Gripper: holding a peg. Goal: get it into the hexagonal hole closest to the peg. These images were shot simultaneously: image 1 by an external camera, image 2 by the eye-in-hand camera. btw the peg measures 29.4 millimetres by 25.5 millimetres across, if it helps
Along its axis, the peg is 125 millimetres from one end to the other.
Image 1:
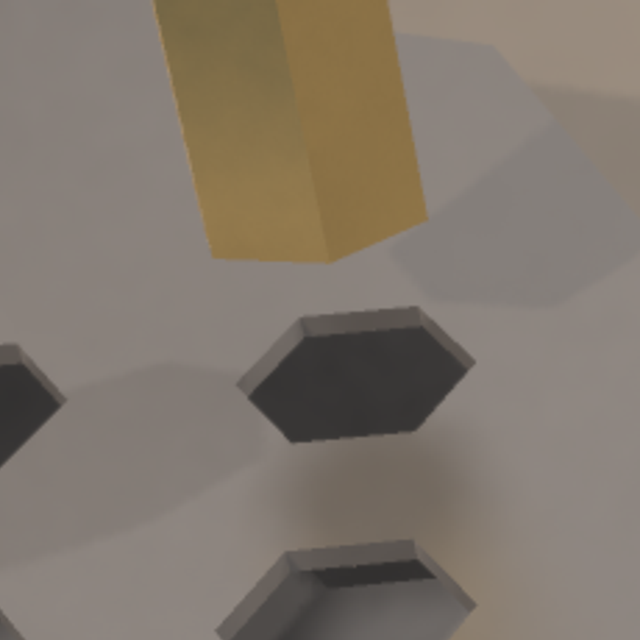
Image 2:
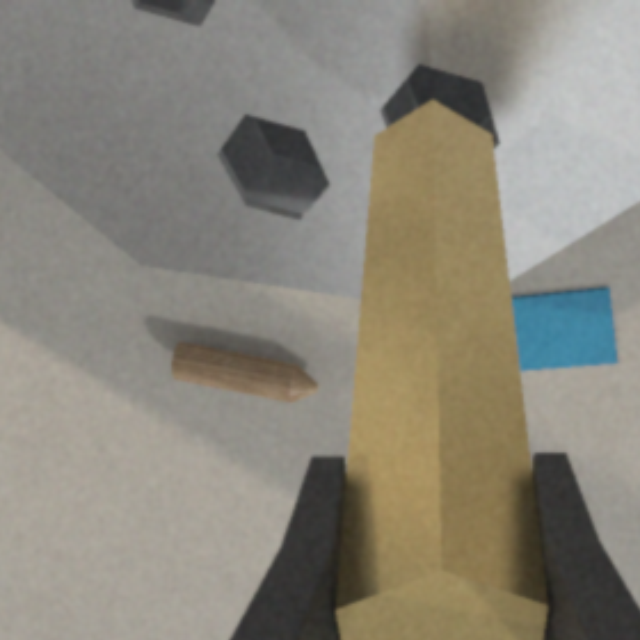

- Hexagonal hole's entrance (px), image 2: (440, 126)
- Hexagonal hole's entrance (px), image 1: (356, 373)
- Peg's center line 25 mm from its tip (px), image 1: (271, 15)
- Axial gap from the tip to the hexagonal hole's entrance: 22 mm
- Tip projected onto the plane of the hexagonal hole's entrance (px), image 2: (448, 119)

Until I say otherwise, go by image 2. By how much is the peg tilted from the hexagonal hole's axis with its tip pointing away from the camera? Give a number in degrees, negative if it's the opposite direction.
7
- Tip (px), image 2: (433, 168)
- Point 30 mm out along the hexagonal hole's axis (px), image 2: (418, 196)

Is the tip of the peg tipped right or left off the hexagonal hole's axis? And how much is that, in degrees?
Left, 8°

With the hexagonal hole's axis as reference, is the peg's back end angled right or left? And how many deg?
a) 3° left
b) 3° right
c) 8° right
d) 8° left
c
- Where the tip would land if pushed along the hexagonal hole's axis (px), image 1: (346, 361)
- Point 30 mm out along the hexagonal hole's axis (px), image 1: (309, 169)
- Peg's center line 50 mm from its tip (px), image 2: (436, 299)

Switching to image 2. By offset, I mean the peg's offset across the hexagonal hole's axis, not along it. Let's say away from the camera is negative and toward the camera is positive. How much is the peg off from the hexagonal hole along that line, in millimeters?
+3 mm

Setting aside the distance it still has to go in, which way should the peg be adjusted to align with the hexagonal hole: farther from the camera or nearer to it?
Farther

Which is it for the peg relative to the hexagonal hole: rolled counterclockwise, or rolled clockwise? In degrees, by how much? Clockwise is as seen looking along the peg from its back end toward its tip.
Clockwise, 19°

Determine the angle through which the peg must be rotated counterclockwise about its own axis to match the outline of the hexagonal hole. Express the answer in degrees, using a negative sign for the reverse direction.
19
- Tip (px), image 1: (313, 215)
